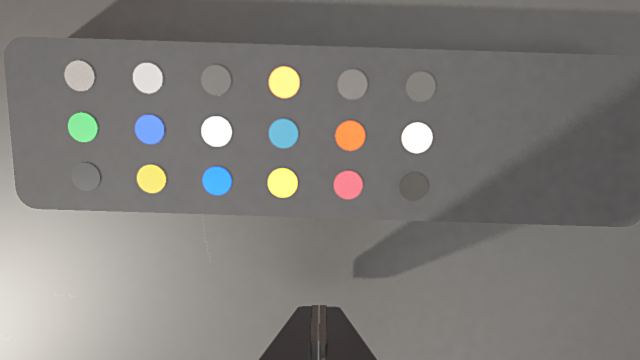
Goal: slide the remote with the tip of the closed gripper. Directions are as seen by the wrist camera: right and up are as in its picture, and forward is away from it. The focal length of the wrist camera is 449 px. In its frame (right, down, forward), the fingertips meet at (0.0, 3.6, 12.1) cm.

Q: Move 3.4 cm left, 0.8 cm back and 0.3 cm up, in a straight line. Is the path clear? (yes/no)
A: yes

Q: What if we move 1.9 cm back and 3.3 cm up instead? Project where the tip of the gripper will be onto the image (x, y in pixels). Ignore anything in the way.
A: (318, 190)
